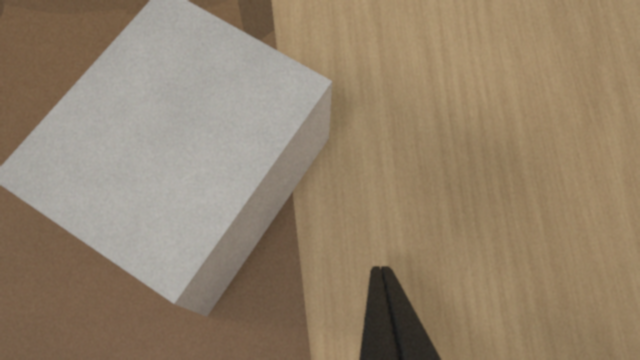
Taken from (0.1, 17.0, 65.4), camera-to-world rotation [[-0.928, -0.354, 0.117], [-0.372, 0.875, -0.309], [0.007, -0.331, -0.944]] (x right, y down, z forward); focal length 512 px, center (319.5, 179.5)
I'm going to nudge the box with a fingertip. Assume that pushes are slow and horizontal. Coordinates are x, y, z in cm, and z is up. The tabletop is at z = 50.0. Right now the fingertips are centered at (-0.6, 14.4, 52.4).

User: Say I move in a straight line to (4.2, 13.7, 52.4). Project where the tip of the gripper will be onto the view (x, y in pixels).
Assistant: (222, 179)

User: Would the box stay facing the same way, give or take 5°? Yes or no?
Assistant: Yes

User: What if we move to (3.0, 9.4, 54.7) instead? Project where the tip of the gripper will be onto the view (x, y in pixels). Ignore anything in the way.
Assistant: (321, 13)

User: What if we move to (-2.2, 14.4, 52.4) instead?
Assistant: (438, 294)

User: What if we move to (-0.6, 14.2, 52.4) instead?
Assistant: (383, 261)

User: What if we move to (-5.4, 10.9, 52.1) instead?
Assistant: (587, 218)
